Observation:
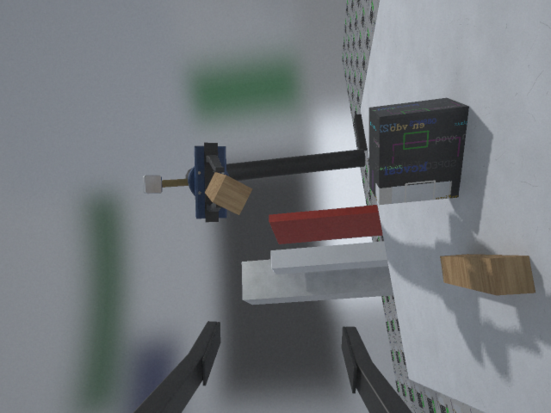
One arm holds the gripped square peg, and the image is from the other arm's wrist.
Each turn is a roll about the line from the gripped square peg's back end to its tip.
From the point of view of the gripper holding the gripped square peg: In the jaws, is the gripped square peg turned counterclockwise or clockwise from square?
Counterclockwise
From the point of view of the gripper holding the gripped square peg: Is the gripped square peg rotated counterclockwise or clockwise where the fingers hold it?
Counterclockwise
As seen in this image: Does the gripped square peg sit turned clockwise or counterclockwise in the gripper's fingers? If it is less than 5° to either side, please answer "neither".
Clockwise
